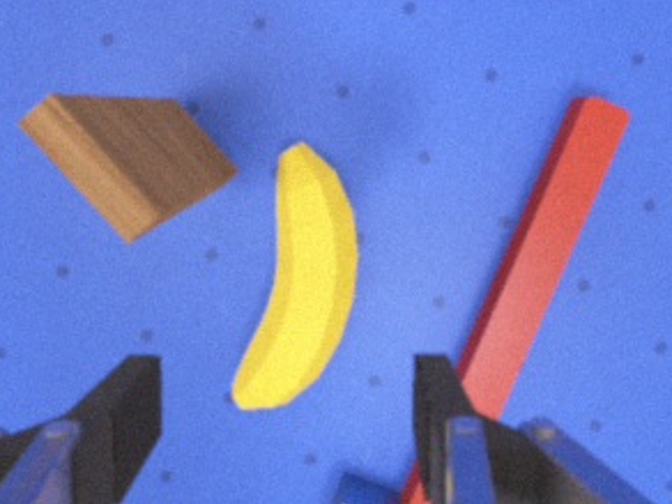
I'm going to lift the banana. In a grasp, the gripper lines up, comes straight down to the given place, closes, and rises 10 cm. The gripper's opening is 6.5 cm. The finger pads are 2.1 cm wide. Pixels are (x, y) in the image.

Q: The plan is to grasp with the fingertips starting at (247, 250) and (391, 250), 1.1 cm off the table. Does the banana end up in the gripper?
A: Yes.
